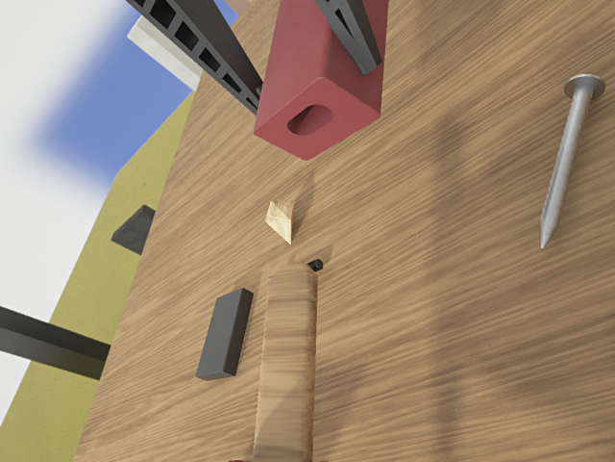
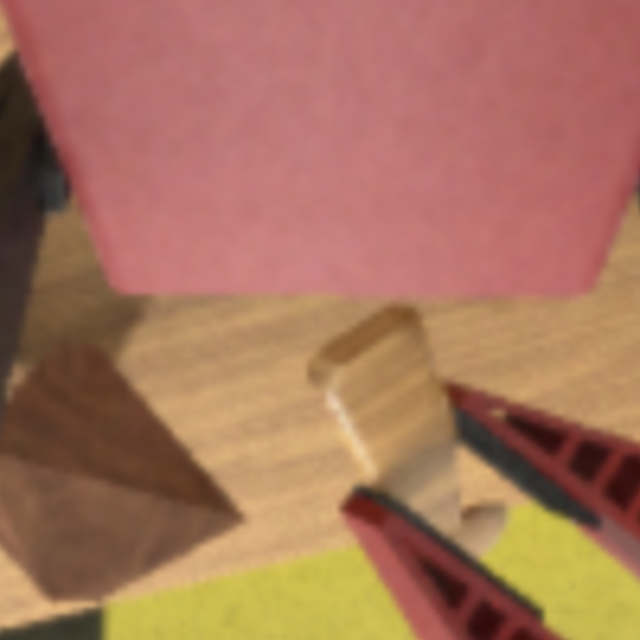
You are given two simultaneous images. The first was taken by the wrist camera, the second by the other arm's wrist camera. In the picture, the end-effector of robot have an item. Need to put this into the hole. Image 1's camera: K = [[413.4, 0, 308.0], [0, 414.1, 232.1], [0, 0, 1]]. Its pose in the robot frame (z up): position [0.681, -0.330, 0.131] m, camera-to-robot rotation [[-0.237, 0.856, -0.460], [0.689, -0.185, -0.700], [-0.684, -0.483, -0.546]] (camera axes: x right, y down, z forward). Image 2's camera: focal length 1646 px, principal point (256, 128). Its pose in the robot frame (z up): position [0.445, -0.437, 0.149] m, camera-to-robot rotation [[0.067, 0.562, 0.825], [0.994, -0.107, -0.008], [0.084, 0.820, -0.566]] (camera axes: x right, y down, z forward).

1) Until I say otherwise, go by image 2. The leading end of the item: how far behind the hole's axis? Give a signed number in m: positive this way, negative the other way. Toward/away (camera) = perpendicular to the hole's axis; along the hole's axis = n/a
0.0022
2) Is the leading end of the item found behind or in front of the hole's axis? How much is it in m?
behind, 0.0022 m
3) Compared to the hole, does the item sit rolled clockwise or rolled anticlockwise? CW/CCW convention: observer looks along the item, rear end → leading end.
clockwise
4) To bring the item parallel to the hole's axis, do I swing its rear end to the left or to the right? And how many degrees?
left, 8°
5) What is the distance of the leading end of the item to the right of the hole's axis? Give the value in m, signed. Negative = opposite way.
-0.0002
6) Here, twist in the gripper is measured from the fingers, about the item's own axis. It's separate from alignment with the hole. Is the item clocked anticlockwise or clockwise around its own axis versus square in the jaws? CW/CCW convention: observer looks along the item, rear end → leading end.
anticlockwise
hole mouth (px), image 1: (309, 121)
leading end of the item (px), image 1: (293, 266)
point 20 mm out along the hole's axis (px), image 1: (302, 168)
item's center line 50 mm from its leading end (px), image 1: (283, 440)
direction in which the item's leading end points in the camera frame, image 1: [0.04, -0.88, 0.47]
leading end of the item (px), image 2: (360, 338)
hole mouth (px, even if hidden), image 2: (365, 180)
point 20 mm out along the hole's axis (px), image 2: (363, 255)
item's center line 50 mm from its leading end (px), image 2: (404, 438)
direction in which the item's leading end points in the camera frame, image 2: [-0.19, -0.42, -0.89]
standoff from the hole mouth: 0.0553 m
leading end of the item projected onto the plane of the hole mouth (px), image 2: (363, 158)
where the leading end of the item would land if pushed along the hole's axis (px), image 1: (314, 124)
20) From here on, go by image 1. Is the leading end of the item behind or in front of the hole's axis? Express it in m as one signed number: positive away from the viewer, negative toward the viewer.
0.0013
